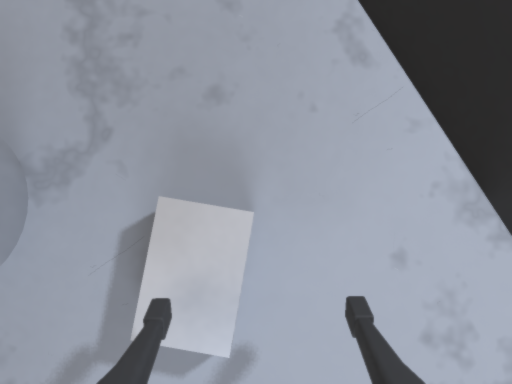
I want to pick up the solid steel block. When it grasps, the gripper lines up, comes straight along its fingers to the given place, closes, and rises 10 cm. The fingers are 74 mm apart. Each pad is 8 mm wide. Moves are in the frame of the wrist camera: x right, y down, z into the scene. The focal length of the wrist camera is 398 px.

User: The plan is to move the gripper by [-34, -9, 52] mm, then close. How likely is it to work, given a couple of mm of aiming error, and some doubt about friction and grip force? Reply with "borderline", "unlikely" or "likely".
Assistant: likely
